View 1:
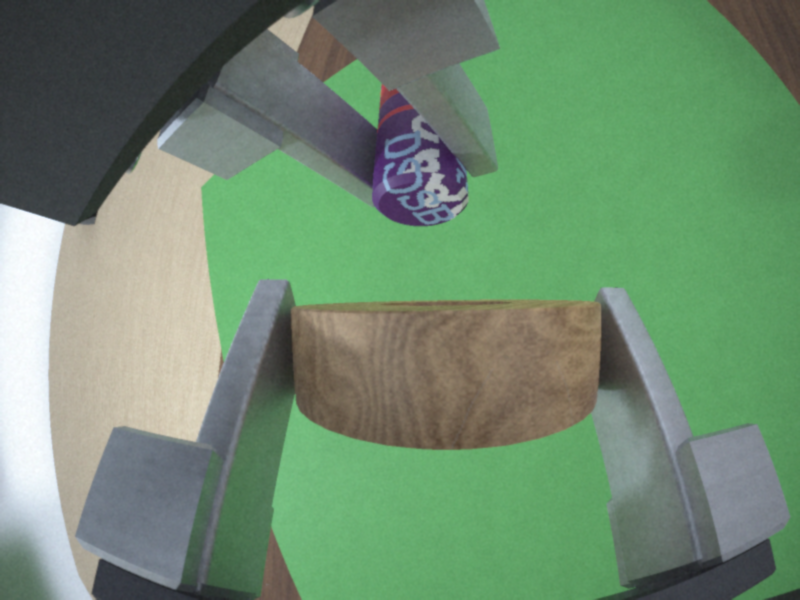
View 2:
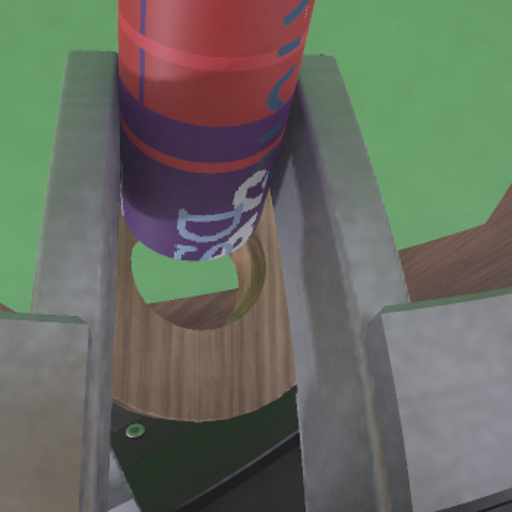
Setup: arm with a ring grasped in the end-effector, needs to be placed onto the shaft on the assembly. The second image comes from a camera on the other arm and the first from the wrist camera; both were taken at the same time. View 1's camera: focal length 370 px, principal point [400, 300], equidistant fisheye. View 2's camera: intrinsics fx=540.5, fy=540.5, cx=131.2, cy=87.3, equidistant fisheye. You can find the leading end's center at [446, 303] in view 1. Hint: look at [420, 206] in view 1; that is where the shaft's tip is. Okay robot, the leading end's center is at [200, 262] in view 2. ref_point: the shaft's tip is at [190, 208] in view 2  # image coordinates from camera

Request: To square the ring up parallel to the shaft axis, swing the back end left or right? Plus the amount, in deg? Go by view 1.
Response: left, 1 deg
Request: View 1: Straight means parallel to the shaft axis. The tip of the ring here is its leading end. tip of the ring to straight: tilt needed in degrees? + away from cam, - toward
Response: +19°
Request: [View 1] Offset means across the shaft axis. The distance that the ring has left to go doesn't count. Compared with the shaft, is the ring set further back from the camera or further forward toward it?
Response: Further back
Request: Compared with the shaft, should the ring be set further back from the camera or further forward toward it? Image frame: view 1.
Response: Further forward
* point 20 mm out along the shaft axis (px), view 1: [419, 300]
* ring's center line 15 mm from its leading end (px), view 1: [446, 381]
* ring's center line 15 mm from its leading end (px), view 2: [182, 281]
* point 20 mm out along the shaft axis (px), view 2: [180, 279]
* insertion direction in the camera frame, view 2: [0.00, -0.78, -0.63]
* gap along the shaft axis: 20 mm
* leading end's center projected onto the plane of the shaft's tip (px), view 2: [213, 189]
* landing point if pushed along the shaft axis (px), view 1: [444, 210]
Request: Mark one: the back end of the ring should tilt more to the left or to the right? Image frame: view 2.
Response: right
